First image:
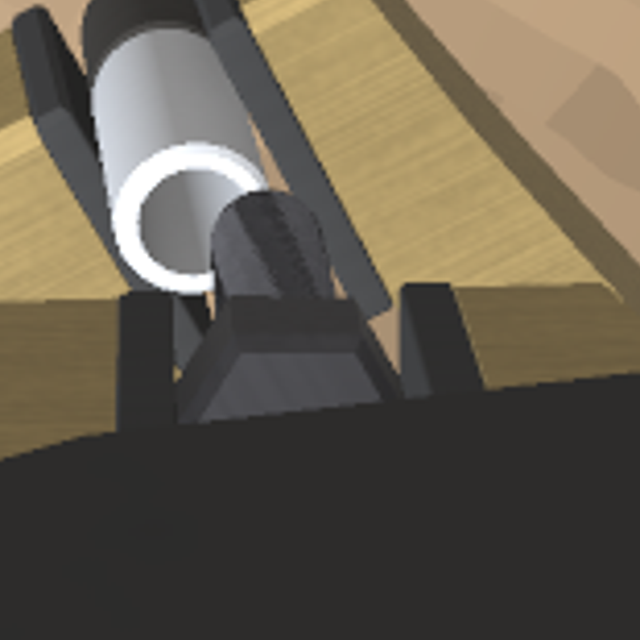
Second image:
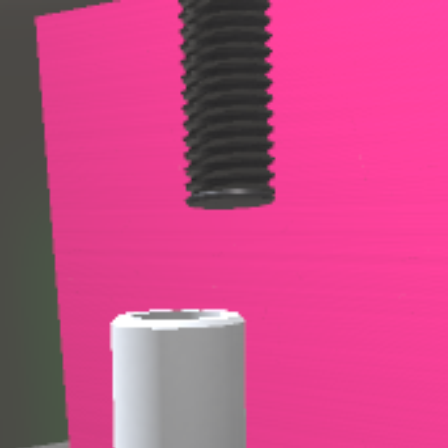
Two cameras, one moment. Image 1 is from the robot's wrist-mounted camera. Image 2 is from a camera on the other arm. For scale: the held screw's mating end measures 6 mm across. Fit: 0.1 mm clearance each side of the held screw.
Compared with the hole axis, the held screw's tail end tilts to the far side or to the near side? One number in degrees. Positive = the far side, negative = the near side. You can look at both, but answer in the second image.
9

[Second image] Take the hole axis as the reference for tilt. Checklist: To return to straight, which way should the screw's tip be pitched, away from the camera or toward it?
The tip should be pitched 9° away from the camera.

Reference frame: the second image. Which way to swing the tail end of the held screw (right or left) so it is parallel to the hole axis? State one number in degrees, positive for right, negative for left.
1

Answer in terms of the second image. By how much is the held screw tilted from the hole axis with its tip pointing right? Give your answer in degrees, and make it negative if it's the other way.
1

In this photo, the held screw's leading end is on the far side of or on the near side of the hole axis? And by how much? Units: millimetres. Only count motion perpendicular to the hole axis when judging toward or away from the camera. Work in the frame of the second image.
0.6 mm to the far side
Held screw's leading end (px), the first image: (266, 243)
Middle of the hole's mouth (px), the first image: (195, 222)
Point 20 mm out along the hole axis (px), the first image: (237, 399)
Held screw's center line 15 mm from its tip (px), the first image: (280, 338)
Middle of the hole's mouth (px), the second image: (178, 315)
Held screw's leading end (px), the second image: (230, 203)
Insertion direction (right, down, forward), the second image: [0.02, 0.97, 0.26]
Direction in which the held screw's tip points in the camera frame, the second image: [0.03, 0.99, 0.10]
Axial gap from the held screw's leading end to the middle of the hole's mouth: 7.0 mm
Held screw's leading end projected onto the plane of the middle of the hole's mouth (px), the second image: (231, 313)
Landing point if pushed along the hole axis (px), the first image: (250, 187)

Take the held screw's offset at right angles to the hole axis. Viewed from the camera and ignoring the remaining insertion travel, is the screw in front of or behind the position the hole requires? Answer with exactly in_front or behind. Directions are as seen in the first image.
in_front
